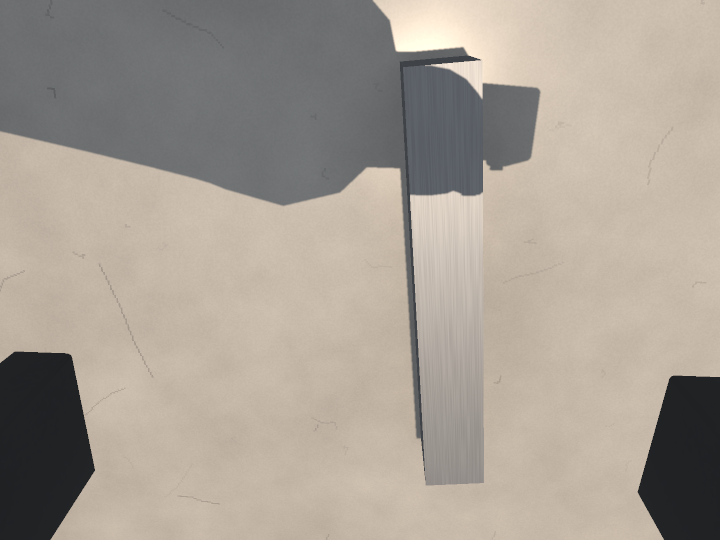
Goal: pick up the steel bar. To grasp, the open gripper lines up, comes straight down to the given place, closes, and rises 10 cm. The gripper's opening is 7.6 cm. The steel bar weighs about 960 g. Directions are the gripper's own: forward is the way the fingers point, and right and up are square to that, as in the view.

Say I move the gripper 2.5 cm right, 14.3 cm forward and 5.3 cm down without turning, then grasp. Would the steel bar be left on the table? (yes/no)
no

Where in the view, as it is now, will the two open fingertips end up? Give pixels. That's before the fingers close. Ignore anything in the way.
(336, 301) and (527, 308)

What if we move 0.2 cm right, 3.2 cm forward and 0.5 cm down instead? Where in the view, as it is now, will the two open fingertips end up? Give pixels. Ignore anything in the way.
(180, 330) and (585, 345)
